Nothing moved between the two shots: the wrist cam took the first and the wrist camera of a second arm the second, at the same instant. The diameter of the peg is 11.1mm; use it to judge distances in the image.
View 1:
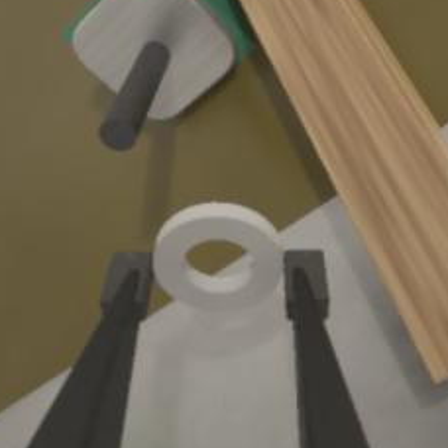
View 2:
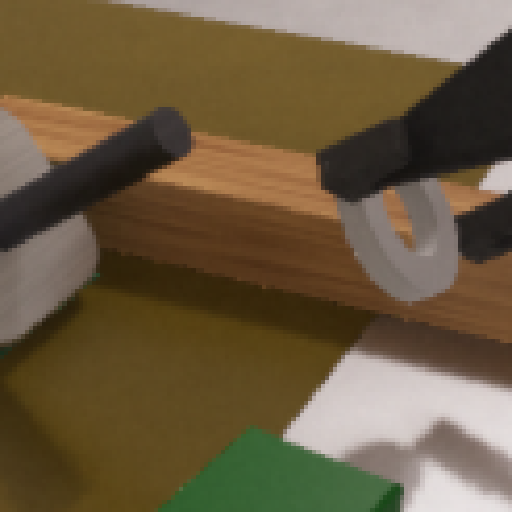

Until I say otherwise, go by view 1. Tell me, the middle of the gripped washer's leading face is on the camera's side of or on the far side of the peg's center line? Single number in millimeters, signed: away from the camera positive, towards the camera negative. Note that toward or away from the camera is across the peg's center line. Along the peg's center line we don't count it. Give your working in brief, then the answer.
View 1: leading end at [219, 251], peg at [117, 135]
View 2: leading end at [385, 220], peg at [173, 131]
Let g be the gap along the axis, d the offset away from view 1's camera, and s the offset to the right in view 1
s ≈ 36.8 mm
In view 1 it looks 17.2 mm out along the axis: 0.59 g + 0.8 d - 0.14 s = 17.2
In view 2 it looks 27.9 mm out along the axis: 0.79 g - 0.51 d + 0.34 s = 27.9
Solving: g = 25.4 mm, d = 9.2 mm
So: 9.2

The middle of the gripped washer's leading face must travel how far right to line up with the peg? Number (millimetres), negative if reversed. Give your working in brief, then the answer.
Leading end at [219, 251], peg at [117, 135]
Gap along the axis ≈ 25.5 mm
Pushed straight on, it lands at [229, 195]
Its miss has a component of 124.2 px right
Scale that way ≈ 3.38 px/mm
Offset = 124.2 / 3.38 = 36.7 mm
So: -36.7

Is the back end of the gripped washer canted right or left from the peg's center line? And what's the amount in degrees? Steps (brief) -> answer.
Leading end at [219, 251]
10 mm back along its center line: [217, 278]
If it were straight, that would be at [215, 278]
The difference has a component of 2.3 px right
At about 3.83 px/mm, that's 2.3 / 3.83 = 0.6 mm
Its back end leans asin(0.6 / 10) = 3° that way, so its leading end points left
So: right, 3 degrees
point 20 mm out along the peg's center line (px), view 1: [98, 175]
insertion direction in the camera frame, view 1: [0.07, -0.58, 0.81]
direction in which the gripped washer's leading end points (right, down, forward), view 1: [0.00, -0.58, 0.82]
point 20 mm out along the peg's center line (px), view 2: [246, 91]
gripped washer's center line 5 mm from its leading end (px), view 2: [406, 211]
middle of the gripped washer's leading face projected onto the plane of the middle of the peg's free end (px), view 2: [290, 263]
